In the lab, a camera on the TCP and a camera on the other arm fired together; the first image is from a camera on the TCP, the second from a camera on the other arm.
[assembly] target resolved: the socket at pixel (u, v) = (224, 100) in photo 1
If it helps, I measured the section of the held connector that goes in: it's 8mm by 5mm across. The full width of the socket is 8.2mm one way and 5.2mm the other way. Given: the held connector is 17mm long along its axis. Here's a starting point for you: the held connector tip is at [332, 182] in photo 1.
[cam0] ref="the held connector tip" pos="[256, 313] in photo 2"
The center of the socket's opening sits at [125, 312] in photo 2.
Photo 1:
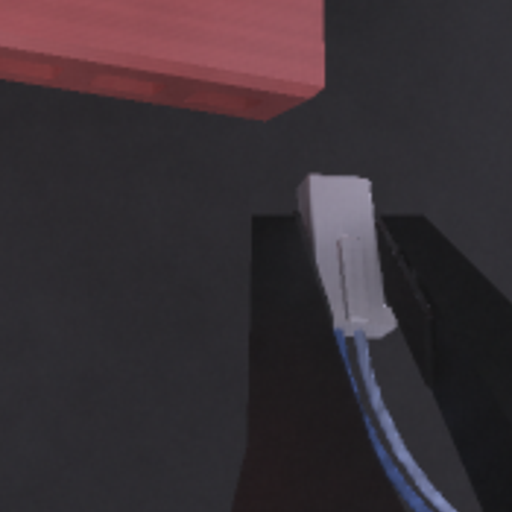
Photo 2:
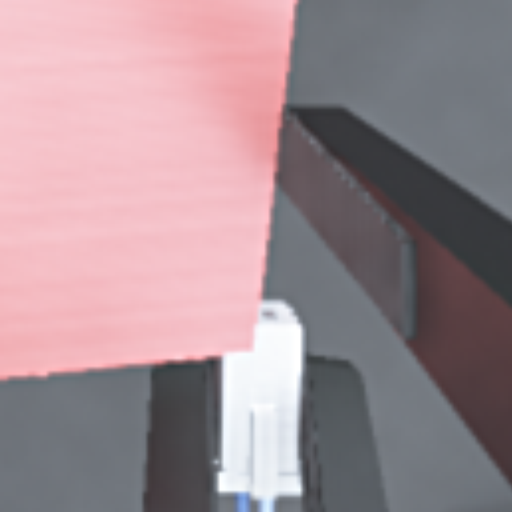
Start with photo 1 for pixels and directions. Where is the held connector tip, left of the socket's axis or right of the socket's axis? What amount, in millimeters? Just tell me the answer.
Right, 13 mm

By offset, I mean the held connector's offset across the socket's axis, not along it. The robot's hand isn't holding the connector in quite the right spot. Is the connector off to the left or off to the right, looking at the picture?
It's off to the right.

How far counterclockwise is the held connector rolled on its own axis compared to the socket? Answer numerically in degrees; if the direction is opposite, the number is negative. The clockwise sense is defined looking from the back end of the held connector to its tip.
11

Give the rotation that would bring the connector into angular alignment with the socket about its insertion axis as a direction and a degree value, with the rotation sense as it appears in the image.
clockwise 11 deg

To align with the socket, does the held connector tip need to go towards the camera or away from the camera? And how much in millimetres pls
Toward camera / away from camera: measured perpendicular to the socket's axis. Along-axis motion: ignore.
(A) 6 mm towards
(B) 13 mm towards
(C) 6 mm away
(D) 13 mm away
B

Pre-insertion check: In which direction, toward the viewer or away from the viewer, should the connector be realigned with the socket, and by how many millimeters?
Toward the viewer, 13 mm

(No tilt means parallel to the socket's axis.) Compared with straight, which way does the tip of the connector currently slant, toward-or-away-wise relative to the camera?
Away from the camera

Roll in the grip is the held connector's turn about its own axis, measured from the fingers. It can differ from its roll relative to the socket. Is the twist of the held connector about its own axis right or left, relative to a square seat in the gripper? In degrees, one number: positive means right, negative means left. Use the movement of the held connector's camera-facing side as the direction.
12

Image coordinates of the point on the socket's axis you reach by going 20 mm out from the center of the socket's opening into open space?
[220, 284]

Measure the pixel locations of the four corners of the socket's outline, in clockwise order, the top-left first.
[184, 100], [200, 90], [265, 100], [246, 110]

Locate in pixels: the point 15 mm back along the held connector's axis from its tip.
[346, 311]

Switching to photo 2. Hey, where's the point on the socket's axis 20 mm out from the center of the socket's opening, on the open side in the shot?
[109, 488]

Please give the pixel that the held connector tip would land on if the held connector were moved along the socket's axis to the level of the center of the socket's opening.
[262, 259]

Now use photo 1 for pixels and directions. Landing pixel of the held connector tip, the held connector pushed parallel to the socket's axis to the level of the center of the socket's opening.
[330, 131]
